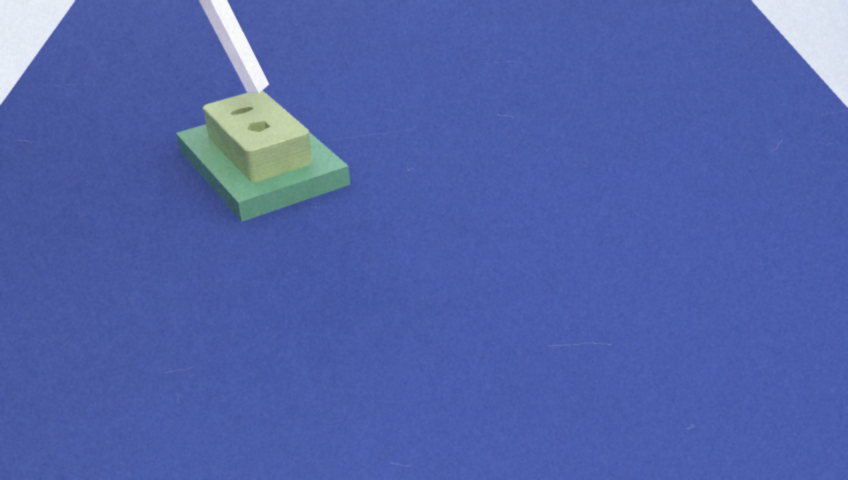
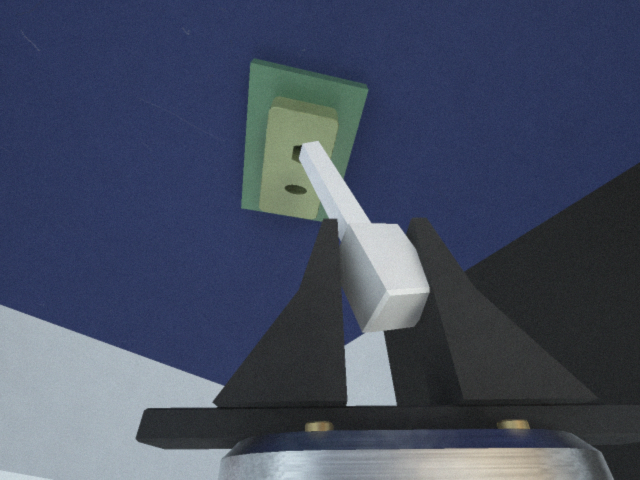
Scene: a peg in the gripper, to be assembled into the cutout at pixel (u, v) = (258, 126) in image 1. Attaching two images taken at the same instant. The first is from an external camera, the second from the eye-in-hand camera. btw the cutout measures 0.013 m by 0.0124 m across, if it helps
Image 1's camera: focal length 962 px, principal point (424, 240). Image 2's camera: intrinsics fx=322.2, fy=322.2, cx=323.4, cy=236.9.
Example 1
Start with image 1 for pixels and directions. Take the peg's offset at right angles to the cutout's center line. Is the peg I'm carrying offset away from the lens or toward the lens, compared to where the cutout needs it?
It's offset toward the lens.
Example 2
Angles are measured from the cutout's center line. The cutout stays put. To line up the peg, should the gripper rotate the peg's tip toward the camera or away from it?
Rotate the tip 5.3° toward the camera.
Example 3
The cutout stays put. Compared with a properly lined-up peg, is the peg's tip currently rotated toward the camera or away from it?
The tip is rotated 5.3° away from the camera.
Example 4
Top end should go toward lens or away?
away
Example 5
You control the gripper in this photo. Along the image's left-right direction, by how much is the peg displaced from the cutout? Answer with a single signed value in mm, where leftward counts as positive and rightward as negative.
-3 mm
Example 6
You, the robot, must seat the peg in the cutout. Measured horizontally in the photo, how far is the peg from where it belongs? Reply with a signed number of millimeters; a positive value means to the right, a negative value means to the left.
+3 mm
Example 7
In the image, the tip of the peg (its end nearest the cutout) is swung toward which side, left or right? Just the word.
right
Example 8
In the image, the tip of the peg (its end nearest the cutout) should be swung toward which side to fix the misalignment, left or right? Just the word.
left
